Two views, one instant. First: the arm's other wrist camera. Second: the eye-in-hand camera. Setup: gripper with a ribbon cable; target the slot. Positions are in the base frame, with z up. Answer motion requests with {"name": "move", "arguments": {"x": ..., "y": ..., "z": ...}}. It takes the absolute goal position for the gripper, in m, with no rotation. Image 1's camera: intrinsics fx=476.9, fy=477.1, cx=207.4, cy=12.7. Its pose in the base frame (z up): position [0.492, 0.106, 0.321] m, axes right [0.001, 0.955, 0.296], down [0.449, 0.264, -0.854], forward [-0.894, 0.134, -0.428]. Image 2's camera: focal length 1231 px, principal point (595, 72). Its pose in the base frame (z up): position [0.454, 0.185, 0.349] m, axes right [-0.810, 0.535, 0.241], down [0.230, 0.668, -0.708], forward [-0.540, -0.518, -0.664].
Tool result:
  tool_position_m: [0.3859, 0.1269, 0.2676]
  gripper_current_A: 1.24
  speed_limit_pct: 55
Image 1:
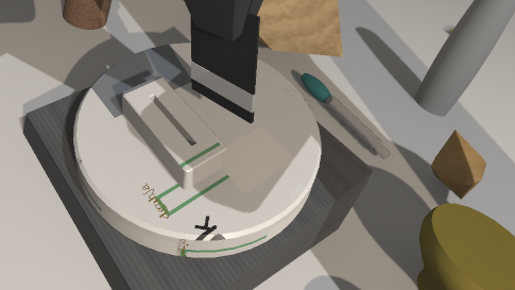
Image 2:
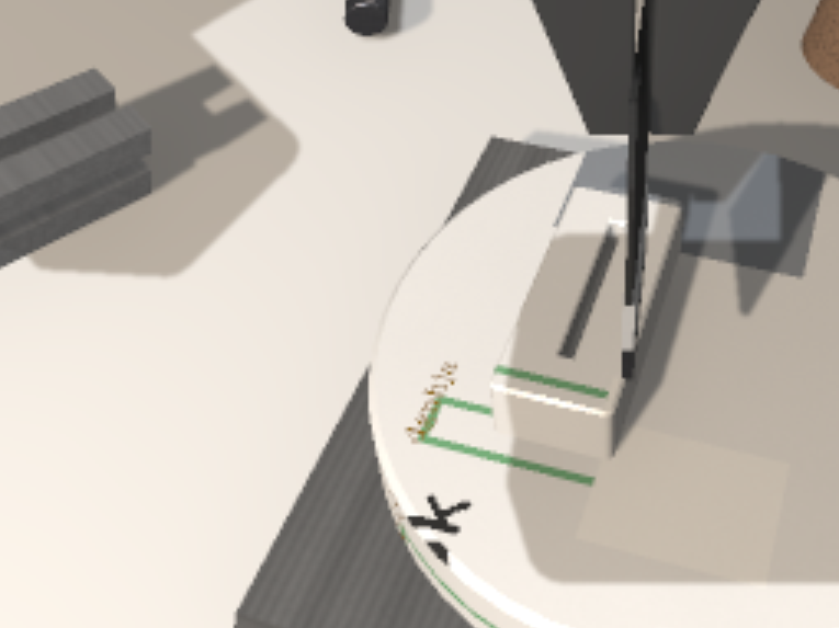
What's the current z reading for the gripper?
0.2676 m
